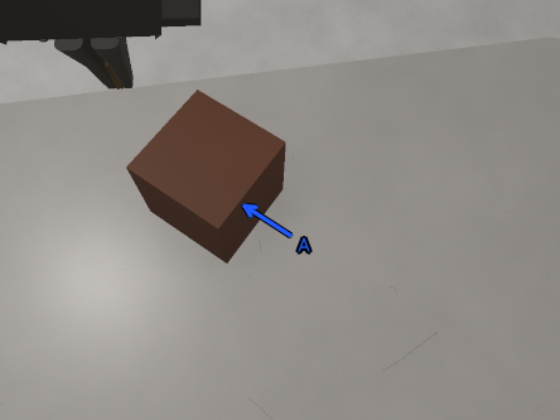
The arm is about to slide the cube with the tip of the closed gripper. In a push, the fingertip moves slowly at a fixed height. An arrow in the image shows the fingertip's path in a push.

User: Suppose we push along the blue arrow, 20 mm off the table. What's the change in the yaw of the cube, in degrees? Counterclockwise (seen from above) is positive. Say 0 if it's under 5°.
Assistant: 0

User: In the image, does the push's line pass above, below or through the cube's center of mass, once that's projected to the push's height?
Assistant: Through it

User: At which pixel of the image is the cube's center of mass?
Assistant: (212, 179)

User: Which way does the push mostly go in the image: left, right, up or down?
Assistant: left

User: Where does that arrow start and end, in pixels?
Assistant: From (290, 235) to (244, 206)
